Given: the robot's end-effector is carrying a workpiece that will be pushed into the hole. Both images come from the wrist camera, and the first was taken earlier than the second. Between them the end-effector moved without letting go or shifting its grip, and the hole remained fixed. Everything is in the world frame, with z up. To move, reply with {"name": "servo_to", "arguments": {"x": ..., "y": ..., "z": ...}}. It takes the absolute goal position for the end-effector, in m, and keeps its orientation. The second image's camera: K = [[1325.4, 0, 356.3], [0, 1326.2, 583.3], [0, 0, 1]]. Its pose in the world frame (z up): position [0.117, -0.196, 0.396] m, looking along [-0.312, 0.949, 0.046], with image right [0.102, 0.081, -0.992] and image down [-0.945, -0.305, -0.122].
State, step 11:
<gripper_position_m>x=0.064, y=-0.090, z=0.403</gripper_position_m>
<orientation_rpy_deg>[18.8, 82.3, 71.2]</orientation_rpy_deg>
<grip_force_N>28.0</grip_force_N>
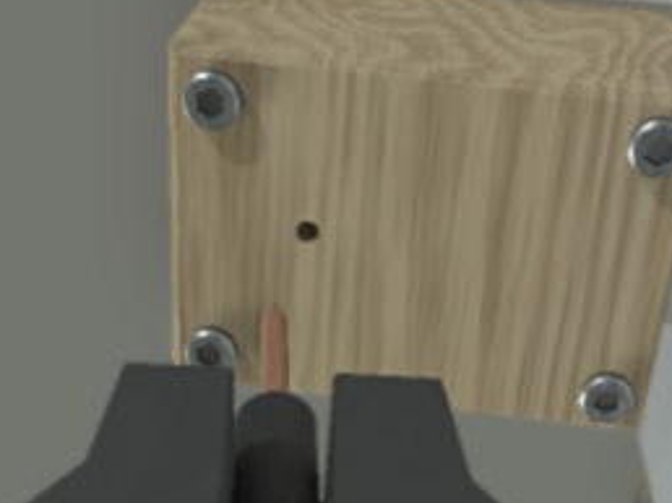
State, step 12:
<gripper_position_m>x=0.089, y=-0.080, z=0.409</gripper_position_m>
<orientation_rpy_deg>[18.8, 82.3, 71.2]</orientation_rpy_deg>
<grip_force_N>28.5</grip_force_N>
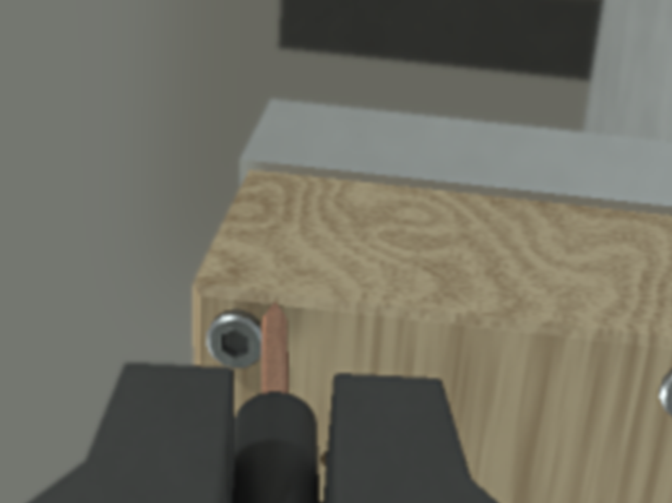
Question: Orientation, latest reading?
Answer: [18.8, 82.3, 71.2]

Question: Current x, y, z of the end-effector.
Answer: x=0.089, y=-0.080, z=0.409
